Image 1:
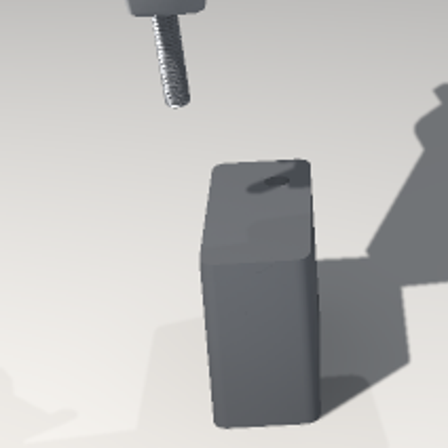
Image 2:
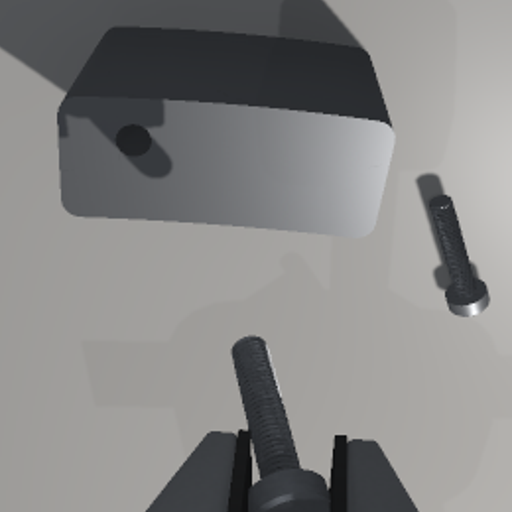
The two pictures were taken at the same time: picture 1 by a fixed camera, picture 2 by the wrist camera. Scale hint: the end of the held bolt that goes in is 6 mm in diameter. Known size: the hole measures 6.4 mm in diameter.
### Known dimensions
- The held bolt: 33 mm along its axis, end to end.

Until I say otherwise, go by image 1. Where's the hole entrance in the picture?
[276, 181]

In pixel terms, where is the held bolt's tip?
[177, 101]

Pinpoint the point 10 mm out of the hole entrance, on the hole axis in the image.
[274, 143]

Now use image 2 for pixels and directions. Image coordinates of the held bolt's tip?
[249, 348]

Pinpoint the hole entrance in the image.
[133, 140]

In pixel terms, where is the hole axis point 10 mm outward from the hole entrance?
[124, 166]

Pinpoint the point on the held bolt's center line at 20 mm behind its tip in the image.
[273, 444]

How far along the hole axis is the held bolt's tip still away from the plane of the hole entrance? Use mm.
30.8 mm

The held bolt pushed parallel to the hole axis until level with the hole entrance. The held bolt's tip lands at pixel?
[253, 243]

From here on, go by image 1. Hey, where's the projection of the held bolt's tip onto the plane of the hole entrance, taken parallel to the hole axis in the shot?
[189, 224]

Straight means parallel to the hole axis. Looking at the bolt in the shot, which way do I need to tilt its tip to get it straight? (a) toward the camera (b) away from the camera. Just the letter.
a

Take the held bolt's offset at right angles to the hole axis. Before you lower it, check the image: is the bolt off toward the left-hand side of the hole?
Yes

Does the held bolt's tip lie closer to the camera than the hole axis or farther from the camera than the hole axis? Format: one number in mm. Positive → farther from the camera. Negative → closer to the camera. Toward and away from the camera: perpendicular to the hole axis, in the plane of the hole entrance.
-21.4

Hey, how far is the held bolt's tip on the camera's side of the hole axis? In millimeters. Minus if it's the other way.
21.4

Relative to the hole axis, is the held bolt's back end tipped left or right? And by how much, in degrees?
2.7 deg left

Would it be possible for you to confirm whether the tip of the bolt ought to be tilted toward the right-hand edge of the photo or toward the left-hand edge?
It ought to be tilted toward the left-hand edge.
